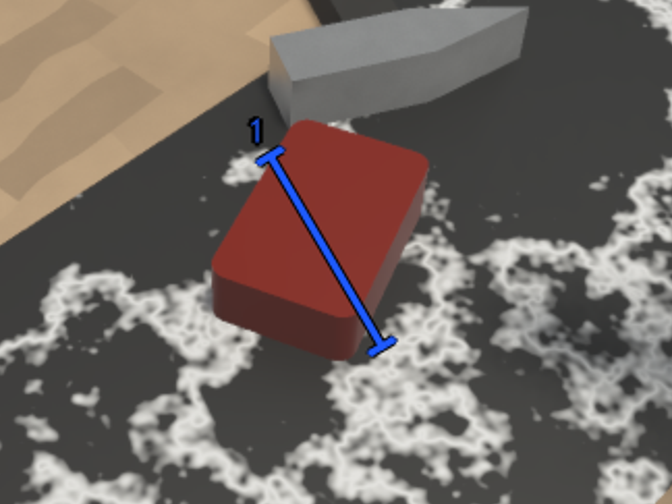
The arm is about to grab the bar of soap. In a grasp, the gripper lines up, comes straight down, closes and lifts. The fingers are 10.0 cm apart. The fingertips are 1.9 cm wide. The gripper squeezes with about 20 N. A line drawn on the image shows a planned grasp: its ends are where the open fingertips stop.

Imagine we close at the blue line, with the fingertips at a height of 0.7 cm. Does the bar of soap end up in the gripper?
Yes
